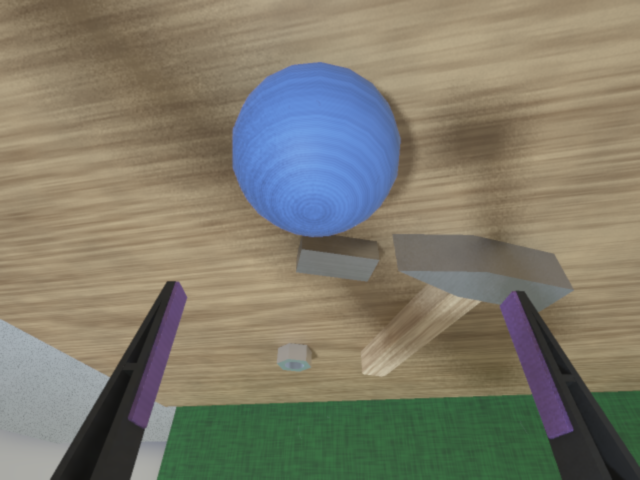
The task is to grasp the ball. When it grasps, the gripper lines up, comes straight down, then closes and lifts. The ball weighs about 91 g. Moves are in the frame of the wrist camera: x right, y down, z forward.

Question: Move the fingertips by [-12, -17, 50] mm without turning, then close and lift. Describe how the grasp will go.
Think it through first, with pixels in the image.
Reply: Open fingertips: [200, 238] and [424, 245]
Their height above the table: 42 mm
Way in: clear.
Between the pads: nothing. They close 8 mm to the side of it.
Answer: The fingers miss it, and close on air.
